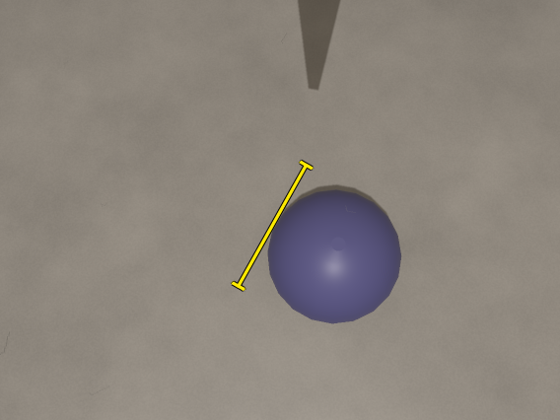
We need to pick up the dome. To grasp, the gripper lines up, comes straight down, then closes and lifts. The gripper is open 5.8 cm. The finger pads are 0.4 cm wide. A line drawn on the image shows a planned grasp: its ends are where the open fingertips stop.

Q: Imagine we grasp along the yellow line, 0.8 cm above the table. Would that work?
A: No.
